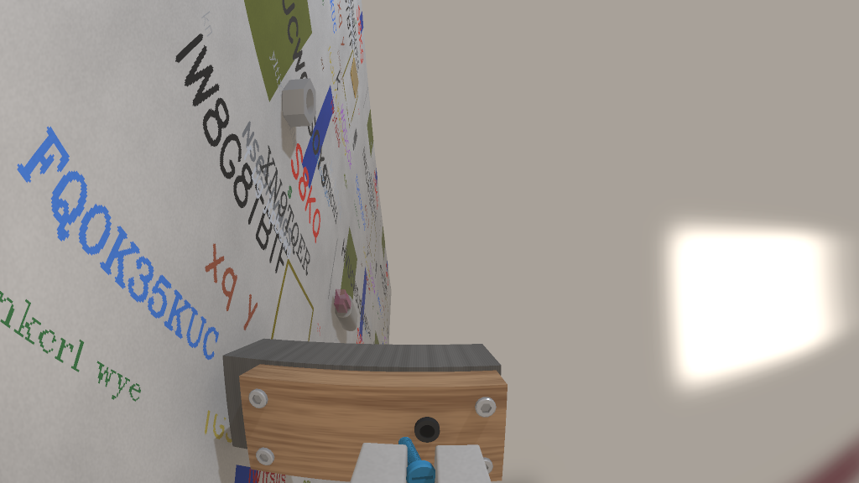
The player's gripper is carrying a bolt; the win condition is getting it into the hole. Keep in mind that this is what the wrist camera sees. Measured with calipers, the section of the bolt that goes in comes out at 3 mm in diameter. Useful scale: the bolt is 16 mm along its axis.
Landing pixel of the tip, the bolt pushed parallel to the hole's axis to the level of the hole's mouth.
[406, 426]
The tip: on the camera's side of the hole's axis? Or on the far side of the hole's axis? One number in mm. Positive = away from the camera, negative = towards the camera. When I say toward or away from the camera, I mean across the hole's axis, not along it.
-1
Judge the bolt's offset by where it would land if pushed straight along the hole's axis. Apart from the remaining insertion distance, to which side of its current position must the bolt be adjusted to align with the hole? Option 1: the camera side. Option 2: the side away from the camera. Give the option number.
2
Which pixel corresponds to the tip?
[404, 442]
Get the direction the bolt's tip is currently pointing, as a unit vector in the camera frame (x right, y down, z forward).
[-0.26, 0.07, 0.96]
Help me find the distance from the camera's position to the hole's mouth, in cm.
9.4 cm
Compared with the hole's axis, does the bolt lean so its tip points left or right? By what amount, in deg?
left, 13.5 degrees
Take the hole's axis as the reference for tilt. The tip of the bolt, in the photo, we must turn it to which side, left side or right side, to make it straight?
right
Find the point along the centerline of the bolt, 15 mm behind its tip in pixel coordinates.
[421, 476]
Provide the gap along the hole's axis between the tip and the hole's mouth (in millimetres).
9 mm
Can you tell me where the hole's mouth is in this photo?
[427, 431]
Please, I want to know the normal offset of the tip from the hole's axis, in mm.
5 mm
